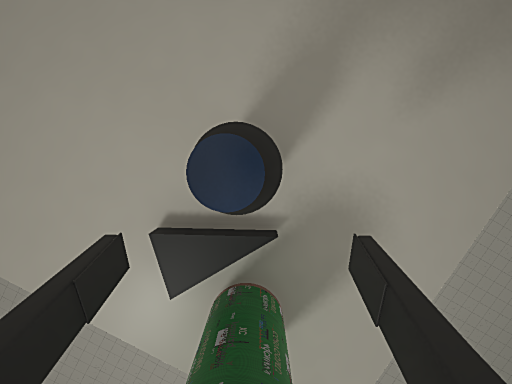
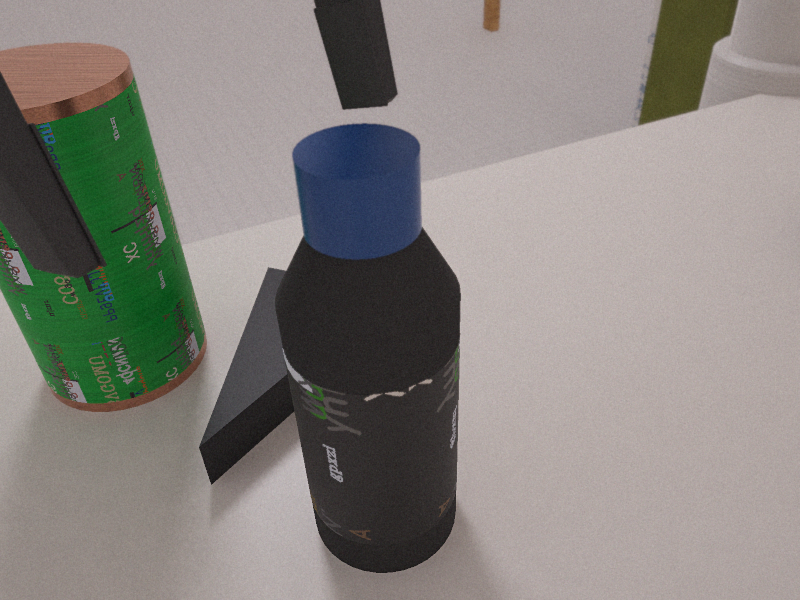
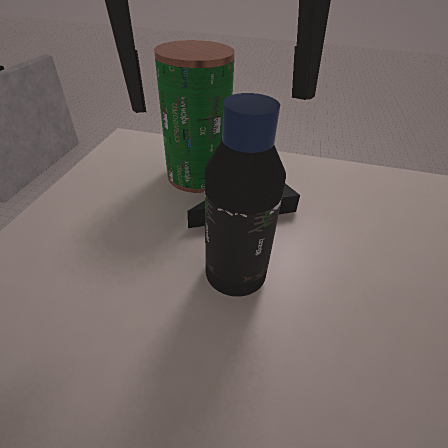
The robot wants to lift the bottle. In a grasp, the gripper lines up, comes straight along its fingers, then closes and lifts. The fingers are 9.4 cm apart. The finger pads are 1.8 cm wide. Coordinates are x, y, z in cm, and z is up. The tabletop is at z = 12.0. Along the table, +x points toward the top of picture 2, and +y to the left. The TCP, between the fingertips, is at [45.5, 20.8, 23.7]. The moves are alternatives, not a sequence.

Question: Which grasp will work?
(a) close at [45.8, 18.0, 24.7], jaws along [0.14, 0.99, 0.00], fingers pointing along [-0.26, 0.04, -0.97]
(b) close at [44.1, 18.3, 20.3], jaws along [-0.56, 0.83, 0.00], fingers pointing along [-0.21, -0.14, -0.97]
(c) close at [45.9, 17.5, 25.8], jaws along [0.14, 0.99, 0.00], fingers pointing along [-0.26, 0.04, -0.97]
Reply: (b)

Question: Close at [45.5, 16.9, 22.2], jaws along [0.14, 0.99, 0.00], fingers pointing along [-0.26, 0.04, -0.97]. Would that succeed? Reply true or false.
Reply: false

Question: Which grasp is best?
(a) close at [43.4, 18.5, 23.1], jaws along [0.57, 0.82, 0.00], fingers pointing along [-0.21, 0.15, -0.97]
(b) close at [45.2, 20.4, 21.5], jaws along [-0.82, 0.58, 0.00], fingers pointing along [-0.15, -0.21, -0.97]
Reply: (a)

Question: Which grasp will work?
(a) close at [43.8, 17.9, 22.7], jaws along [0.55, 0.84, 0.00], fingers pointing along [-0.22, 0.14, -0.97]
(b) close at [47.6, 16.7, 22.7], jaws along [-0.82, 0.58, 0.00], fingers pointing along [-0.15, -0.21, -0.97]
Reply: (a)

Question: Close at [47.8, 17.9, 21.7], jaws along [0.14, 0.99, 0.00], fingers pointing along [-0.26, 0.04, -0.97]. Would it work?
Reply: No.

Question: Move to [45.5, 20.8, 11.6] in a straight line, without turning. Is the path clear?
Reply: No.
